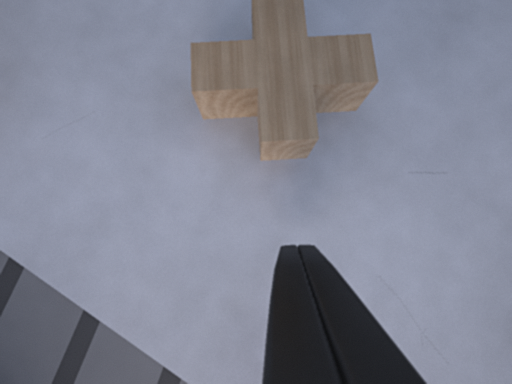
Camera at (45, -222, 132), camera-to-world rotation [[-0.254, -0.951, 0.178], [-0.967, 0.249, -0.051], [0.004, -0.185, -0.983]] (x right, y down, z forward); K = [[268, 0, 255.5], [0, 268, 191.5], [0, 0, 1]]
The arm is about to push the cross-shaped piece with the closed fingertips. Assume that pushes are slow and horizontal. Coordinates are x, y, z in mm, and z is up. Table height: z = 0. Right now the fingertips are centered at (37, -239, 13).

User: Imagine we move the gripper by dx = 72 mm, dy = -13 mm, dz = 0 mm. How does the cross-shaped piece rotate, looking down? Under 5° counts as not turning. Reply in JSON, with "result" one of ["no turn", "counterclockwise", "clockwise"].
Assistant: {"result": "no turn"}

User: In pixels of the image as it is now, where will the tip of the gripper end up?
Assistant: (281, 95)

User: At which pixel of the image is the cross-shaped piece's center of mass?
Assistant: (280, 79)

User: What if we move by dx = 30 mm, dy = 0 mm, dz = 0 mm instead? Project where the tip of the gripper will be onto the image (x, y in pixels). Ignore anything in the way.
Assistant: (278, 184)

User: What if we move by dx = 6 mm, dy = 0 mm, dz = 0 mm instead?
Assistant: (293, 237)
